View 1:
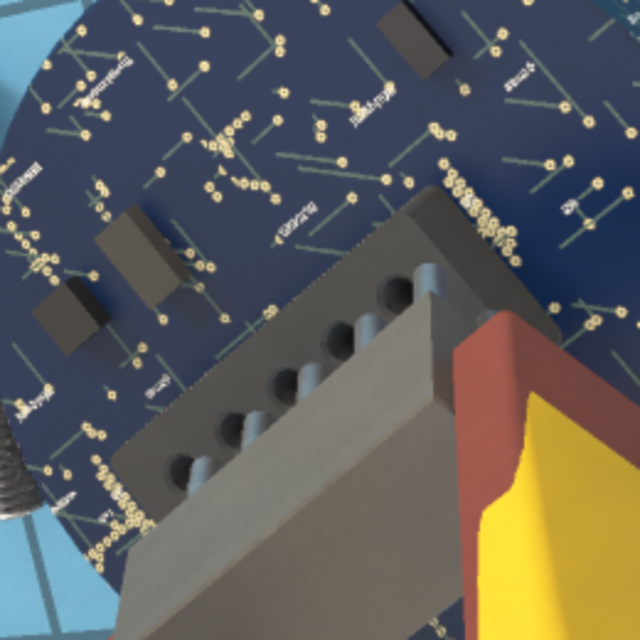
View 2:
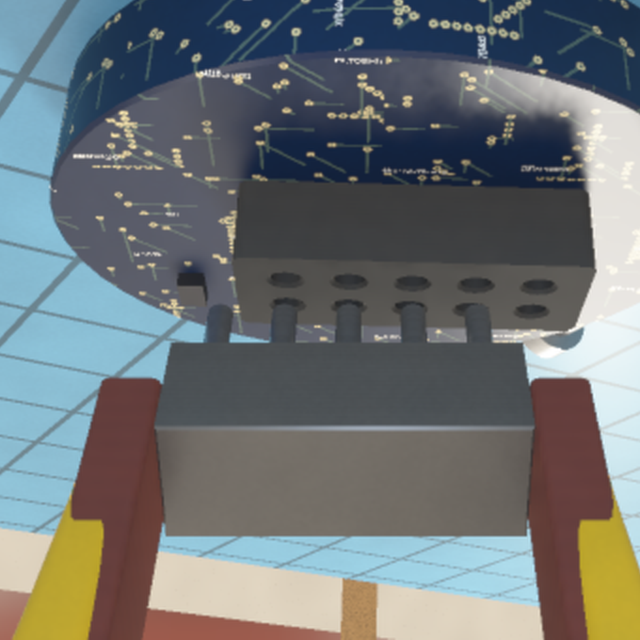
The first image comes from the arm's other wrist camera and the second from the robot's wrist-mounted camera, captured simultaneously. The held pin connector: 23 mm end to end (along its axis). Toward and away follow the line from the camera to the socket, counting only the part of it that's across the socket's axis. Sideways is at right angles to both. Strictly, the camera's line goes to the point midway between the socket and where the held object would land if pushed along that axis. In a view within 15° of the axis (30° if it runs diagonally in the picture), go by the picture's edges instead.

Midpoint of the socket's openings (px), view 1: [314, 421]
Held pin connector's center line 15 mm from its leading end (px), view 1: [342, 517]
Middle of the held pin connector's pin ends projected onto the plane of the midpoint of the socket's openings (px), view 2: [350, 295]
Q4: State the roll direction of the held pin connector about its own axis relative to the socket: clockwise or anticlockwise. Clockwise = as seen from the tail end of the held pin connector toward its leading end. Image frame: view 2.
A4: Anticlockwise
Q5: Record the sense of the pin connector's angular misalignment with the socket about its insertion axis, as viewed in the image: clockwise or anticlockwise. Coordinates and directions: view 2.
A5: anticlockwise
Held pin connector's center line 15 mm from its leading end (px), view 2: [346, 430]
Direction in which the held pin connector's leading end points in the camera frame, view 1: [0.00, -0.45, 0.90]
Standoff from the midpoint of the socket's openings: 5.7 mm
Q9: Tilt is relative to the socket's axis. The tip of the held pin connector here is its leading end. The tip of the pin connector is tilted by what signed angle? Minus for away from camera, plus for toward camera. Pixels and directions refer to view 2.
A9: -26°
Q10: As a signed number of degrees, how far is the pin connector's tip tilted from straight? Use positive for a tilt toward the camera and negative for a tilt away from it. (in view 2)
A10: -26°
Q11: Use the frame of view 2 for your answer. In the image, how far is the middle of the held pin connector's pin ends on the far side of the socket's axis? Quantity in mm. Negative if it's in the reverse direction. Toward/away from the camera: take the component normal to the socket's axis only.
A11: 0.1
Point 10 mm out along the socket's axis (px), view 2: [410, 373]
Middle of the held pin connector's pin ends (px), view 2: [349, 338]
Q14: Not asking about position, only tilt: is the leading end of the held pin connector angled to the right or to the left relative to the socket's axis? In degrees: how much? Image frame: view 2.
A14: 1° left
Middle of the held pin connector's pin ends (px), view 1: [346, 397]
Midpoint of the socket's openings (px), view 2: [410, 296]
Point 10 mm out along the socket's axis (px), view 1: [276, 463]
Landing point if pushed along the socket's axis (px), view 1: [365, 375]
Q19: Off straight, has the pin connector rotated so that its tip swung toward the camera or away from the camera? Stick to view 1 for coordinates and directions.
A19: Toward the camera
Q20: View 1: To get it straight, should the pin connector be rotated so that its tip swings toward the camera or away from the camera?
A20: Away from the camera
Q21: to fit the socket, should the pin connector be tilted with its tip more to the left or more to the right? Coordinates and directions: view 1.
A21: right
